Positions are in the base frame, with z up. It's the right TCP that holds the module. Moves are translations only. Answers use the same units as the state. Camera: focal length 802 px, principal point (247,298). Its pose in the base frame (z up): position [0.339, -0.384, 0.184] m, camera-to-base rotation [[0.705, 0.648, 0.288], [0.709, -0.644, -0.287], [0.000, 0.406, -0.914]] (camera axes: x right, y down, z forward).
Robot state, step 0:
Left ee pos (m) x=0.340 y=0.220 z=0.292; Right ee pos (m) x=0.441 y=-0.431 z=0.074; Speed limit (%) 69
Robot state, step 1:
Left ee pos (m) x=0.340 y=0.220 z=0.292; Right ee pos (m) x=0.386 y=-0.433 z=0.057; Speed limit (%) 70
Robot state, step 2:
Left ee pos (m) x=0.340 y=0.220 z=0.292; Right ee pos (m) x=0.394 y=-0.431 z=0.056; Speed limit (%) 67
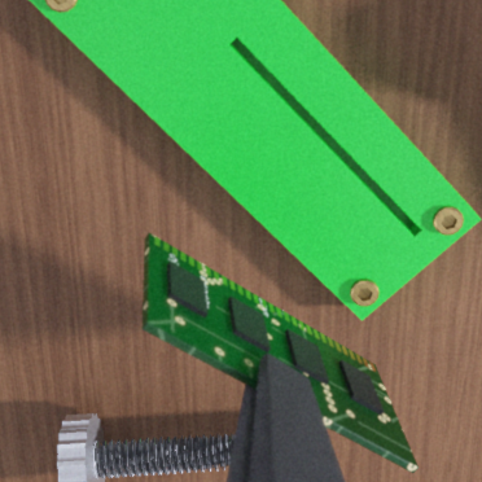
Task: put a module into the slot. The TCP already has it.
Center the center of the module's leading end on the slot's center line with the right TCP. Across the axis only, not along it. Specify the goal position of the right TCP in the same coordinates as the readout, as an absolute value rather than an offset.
x=0.383 y=-0.400 z=0.056
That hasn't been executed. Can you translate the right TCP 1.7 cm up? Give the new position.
x=0.394 y=-0.431 z=0.073
